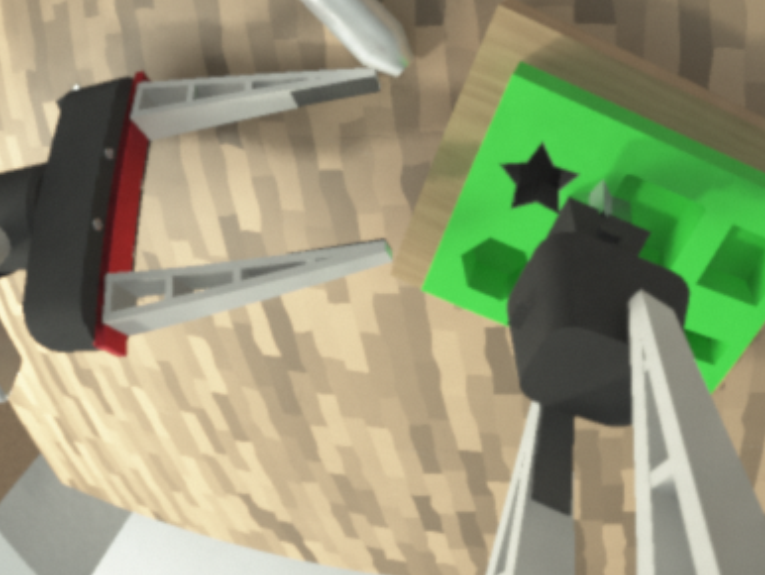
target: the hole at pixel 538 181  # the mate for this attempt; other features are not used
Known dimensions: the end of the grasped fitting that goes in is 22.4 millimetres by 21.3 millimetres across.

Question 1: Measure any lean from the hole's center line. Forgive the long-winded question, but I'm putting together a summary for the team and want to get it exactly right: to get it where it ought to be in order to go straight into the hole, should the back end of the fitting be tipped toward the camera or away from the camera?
Toward
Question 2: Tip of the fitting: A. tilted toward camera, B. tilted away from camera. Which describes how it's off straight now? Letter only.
A
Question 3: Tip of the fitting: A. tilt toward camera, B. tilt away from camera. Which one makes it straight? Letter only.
B
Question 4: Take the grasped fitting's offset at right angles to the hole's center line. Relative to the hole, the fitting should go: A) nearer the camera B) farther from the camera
A
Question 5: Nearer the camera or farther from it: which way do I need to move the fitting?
Nearer the camera.
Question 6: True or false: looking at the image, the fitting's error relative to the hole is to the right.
True
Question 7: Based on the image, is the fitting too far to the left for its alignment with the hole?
No
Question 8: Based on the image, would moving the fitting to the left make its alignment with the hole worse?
No
